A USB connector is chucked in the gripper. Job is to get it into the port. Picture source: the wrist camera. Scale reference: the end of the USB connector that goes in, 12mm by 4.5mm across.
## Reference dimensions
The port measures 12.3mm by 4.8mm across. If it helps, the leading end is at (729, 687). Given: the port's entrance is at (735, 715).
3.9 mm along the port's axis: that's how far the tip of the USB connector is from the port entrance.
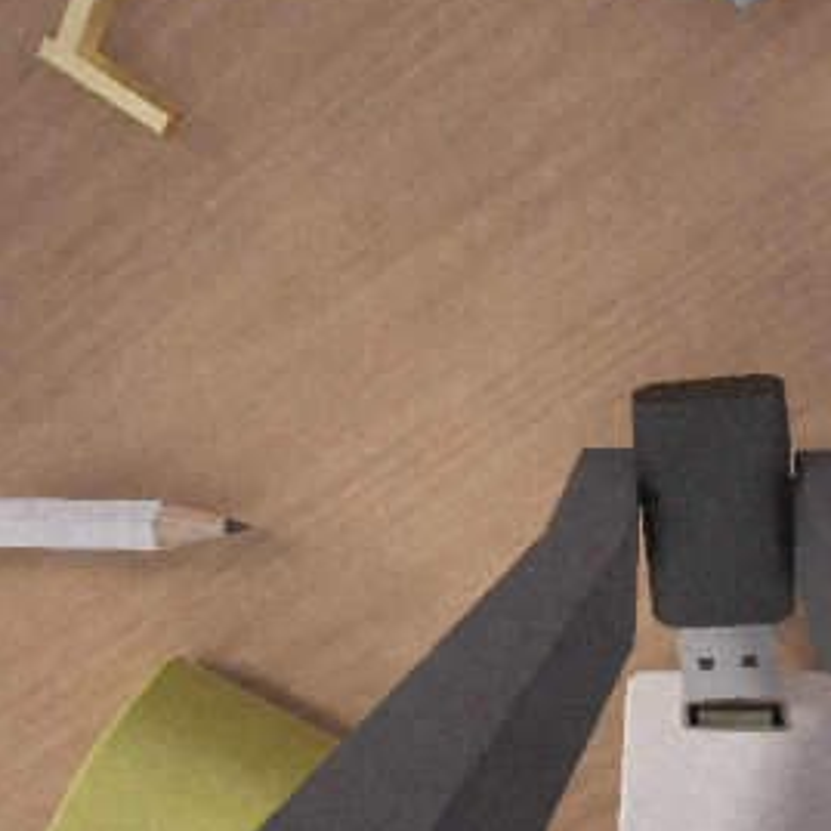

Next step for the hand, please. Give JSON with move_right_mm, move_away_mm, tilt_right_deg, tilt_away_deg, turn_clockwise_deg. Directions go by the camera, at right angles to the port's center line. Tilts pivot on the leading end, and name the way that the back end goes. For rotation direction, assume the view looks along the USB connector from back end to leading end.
{"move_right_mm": 0.9, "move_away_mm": -0.5, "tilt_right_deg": 4, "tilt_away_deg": 2, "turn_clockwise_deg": 0}
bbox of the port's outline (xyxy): [687, 702, 785, 727]
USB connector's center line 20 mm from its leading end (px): (719, 554)
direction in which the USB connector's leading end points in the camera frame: [0.12, 0.91, 0.40]
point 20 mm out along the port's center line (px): (738, 582)
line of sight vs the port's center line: 51 degrees
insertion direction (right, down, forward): [0.05, 0.92, 0.38]
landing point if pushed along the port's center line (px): (728, 712)
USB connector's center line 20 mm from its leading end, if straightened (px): (731, 551)
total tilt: 4 degrees
